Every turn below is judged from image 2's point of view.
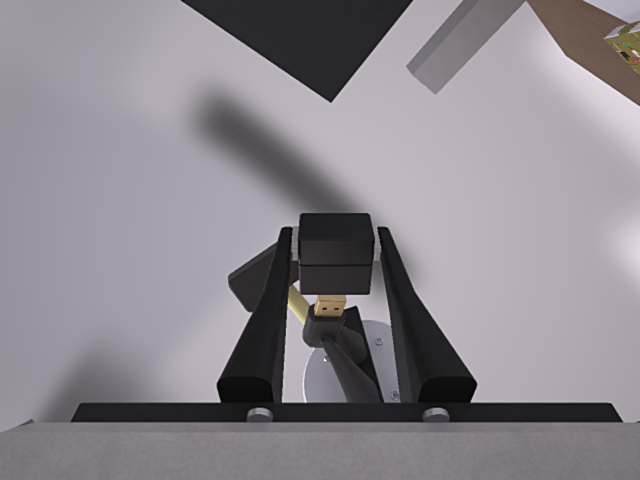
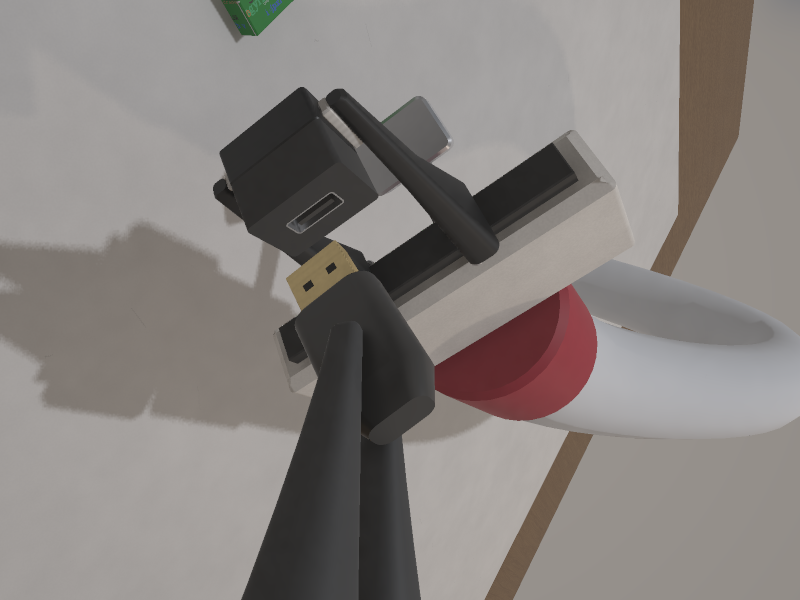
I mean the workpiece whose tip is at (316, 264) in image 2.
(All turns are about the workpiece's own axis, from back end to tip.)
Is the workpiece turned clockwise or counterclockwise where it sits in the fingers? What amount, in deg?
Counterclockwise, 5 degrees
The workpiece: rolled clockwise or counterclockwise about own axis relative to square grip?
Counterclockwise
